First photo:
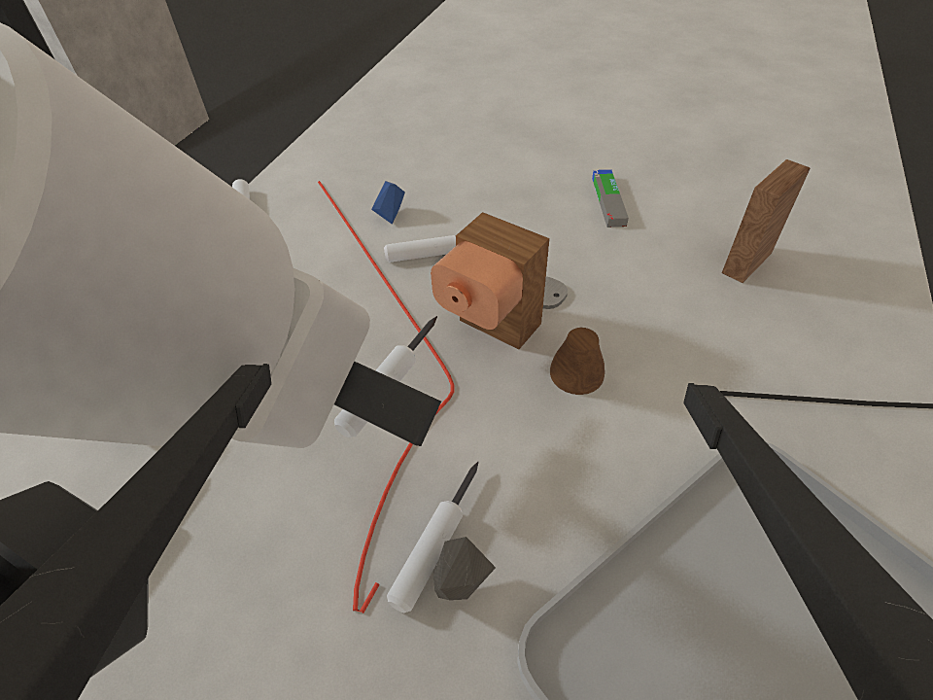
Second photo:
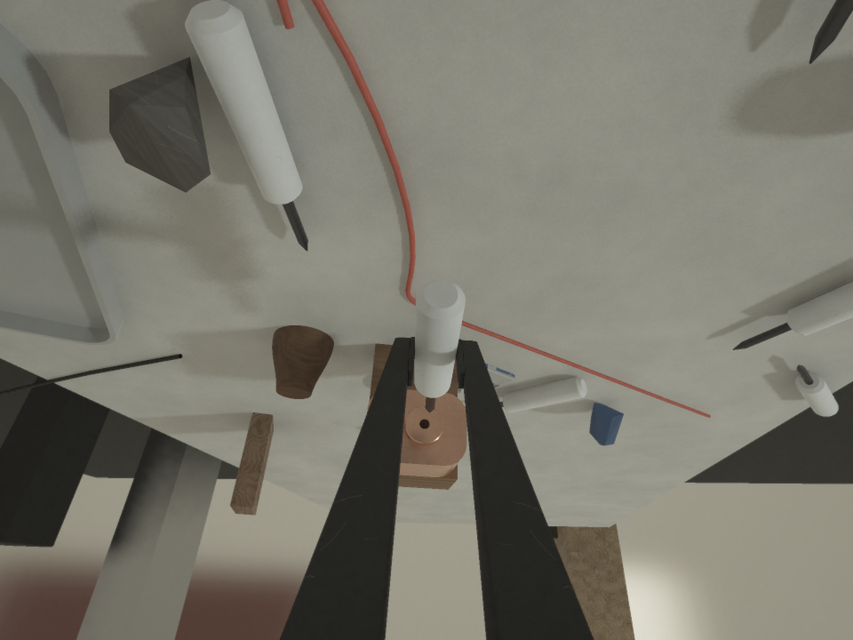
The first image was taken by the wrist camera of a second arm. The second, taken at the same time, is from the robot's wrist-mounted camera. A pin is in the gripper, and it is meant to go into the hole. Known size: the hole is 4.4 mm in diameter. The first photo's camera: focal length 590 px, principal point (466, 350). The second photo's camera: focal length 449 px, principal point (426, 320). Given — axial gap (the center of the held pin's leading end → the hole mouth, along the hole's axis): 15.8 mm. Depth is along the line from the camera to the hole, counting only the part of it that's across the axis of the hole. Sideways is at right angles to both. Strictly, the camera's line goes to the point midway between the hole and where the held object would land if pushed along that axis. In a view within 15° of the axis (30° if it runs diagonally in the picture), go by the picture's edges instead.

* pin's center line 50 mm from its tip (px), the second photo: (435, 352)
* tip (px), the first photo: (437, 316)
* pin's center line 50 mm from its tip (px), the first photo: (381, 383)
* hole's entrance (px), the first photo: (455, 299)
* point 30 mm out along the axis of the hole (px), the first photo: (420, 333)
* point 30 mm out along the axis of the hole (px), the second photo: (433, 399)
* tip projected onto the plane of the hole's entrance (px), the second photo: (424, 424)
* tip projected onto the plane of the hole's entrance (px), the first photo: (454, 299)
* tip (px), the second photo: (429, 412)
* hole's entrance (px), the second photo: (424, 424)
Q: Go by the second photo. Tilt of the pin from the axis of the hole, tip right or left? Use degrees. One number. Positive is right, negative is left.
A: 5
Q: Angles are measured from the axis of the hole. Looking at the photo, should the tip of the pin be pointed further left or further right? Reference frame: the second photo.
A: It should be pointed further left.
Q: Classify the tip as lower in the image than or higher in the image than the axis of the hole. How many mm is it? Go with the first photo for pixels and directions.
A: higher, 0.2 mm
